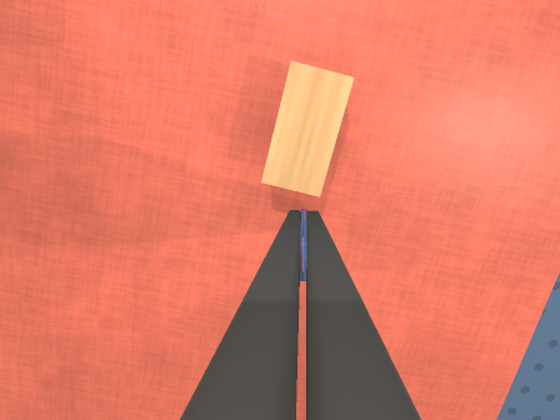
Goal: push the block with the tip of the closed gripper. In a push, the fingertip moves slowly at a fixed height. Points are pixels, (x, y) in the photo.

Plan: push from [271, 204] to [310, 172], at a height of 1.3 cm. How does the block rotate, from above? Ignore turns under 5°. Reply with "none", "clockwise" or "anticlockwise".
anticlockwise

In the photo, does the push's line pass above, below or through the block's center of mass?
Below it

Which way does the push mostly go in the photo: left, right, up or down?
right
